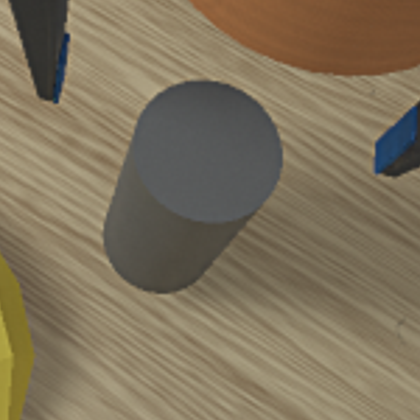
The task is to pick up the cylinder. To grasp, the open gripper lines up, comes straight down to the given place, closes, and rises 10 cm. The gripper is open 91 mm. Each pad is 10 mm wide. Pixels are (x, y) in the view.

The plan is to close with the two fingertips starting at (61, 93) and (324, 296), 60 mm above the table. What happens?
It's held firmly, and lifts cleanly.
